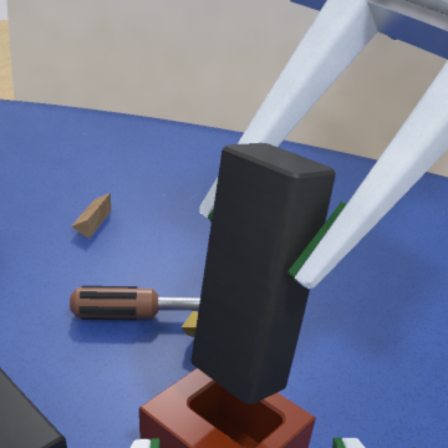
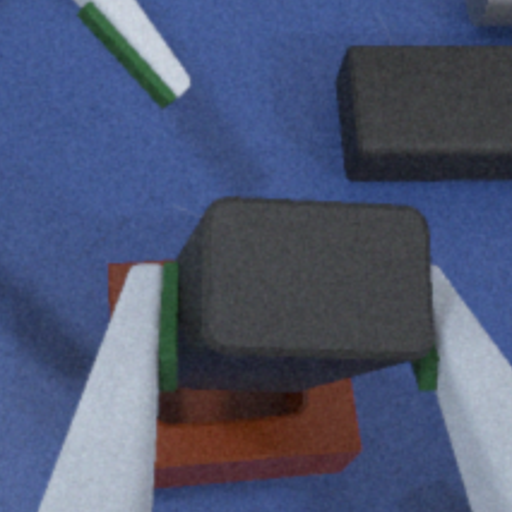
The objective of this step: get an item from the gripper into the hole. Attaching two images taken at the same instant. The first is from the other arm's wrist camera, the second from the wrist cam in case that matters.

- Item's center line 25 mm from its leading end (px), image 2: [254, 320]
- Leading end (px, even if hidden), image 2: [232, 335]
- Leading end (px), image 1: [237, 375]
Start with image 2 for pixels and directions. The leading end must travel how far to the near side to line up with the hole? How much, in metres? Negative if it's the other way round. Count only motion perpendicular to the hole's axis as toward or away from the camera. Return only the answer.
0.0011
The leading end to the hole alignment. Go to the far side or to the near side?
Near side
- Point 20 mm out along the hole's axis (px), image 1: [240, 369]
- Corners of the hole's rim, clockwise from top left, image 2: [145, 321], [292, 311], [306, 412], [153, 424]
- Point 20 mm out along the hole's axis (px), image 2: [233, 338]
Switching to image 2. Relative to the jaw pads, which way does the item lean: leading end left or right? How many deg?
7 degrees left
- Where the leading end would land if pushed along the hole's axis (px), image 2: [224, 360]
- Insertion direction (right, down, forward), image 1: [-0.04, 0.77, 0.64]
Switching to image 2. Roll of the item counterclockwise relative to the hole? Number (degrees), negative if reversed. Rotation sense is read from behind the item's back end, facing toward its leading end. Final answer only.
-5
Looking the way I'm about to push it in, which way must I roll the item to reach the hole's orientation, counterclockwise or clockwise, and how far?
Counterclockwise, 5°.
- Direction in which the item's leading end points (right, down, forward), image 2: [-0.12, 0.33, 0.94]
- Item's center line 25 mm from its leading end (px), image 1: [250, 310]
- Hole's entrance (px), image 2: [224, 366]
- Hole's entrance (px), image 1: [235, 410]
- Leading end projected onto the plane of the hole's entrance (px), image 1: [233, 411]
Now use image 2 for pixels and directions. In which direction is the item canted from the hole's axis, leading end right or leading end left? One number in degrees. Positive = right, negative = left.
-6
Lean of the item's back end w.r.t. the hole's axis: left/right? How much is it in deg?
6 degrees right
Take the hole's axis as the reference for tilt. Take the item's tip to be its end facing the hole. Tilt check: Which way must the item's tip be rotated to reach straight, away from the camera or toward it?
The tip must be rotated 8° toward the camera.
